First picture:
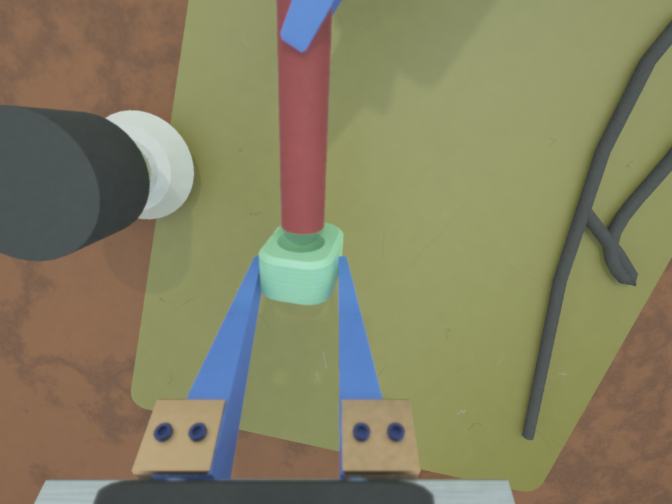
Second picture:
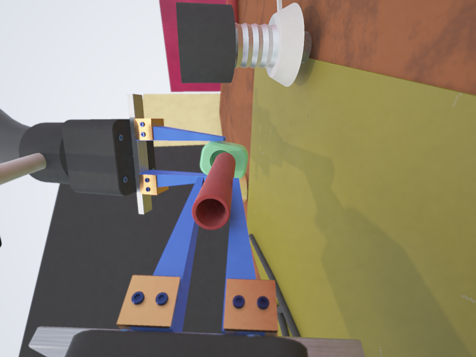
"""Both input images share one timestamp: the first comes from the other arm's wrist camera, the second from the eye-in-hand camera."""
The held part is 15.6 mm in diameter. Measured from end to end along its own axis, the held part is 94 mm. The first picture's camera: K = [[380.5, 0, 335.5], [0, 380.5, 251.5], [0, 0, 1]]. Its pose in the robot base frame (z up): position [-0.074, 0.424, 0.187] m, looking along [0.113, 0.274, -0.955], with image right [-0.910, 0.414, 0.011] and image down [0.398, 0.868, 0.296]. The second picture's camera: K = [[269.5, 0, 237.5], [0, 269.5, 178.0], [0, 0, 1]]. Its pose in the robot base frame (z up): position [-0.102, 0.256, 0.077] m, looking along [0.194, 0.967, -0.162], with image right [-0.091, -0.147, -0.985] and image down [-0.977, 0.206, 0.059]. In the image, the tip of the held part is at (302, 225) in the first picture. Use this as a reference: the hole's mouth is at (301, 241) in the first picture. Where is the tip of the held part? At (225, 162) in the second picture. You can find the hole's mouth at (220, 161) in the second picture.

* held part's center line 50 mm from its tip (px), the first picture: (304, 72)
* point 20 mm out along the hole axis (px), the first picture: (301, 187)
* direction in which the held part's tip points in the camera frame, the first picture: [-0.05, 0.88, 0.47]
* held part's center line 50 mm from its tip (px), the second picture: (219, 181)
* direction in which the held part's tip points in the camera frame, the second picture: [0.02, -0.27, 0.96]
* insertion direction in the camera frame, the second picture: [0.03, -0.27, 0.96]
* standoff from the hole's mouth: 4.7 mm
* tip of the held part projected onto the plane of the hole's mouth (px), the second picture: (225, 161)
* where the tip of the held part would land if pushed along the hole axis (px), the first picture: (302, 236)
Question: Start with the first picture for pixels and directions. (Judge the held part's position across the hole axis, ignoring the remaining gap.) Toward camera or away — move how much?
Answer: 3.5 mm toward the camera.
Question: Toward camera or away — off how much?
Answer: 3.5 mm away from the camera.
